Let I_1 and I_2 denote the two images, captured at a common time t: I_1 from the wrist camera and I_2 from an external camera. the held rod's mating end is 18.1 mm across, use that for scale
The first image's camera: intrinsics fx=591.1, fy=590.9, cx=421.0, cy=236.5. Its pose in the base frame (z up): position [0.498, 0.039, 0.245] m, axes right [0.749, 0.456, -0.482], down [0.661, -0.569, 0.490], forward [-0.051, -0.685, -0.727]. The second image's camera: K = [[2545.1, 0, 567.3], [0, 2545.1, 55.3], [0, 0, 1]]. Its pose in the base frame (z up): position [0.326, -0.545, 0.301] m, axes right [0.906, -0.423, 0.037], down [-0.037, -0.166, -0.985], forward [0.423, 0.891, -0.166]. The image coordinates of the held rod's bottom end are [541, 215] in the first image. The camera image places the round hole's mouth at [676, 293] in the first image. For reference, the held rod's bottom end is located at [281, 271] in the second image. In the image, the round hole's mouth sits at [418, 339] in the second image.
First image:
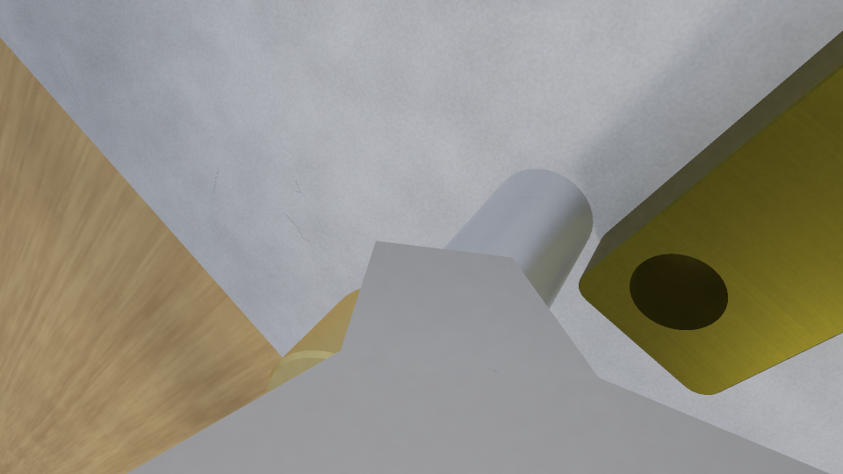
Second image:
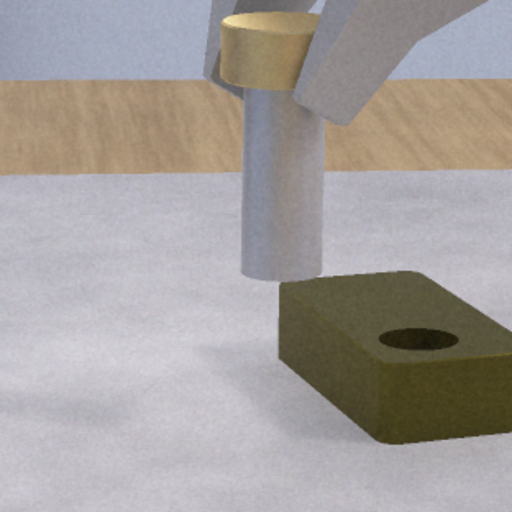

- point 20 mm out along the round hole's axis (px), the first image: [657, 356]
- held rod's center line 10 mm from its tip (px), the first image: [521, 243]
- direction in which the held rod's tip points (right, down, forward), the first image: [0.48, -0.49, 0.73]
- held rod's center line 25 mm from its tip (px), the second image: [283, 161]
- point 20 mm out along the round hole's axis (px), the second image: [421, 253]
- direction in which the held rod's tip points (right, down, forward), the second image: [-0.04, 0.99, 0.17]
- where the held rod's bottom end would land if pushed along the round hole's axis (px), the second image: [279, 345]
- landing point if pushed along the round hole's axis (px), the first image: [570, 175]

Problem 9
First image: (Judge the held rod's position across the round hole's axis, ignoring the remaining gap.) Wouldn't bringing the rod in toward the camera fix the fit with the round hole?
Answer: No

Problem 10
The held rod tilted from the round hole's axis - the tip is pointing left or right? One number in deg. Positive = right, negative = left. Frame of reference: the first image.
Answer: 0

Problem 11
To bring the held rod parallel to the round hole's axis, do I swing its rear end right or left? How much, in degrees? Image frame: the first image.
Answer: 0°
